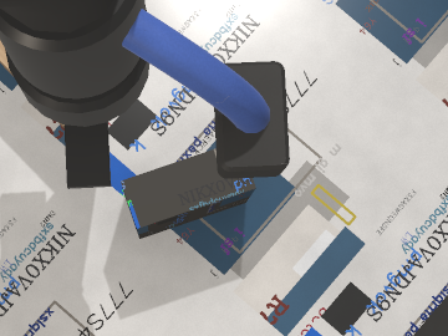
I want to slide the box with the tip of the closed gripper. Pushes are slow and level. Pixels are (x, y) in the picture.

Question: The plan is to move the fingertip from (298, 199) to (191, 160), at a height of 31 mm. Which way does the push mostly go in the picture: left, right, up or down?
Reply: left

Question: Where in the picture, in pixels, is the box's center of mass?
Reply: (186, 192)

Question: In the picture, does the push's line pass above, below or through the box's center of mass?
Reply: Above it

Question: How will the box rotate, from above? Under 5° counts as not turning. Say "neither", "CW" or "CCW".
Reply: CCW
